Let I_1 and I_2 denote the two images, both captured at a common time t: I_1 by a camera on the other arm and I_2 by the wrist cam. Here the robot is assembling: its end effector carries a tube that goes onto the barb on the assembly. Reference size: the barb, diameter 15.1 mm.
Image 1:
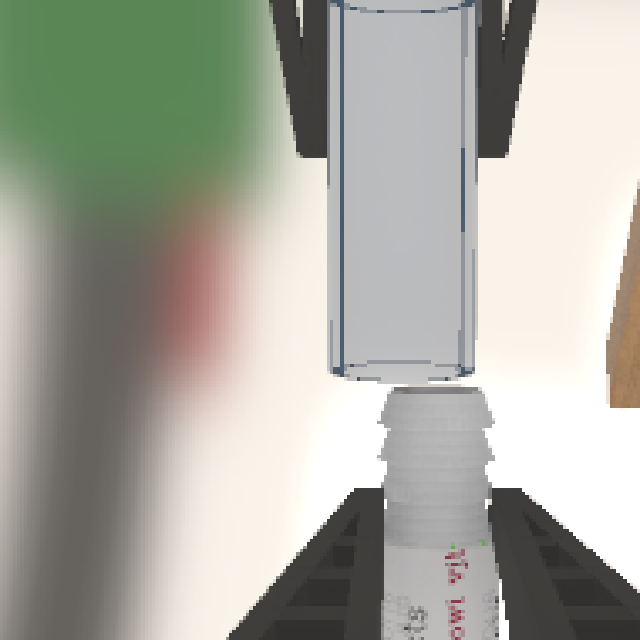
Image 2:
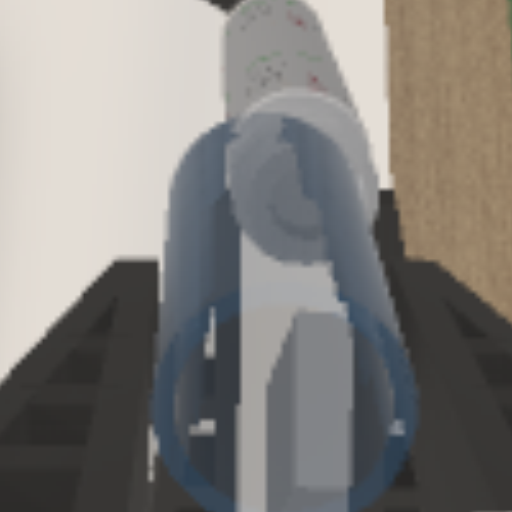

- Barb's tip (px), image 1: (436, 389)
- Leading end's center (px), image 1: (401, 371)
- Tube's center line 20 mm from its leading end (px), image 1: (402, 213)
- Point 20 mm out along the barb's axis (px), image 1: (436, 232)
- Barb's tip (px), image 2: (307, 203)
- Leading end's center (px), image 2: (264, 205)
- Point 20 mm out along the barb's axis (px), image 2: (320, 261)
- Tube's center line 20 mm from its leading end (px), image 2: (271, 277)
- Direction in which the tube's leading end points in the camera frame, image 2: [0.01, -0.15, 0.99]
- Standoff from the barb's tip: 2 mm
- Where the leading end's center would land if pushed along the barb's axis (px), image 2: (263, 199)
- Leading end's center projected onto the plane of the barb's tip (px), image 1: (401, 389)

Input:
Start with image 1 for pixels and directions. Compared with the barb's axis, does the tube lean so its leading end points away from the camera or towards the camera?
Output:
Away

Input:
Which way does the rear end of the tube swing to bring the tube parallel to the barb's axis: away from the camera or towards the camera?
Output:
Away
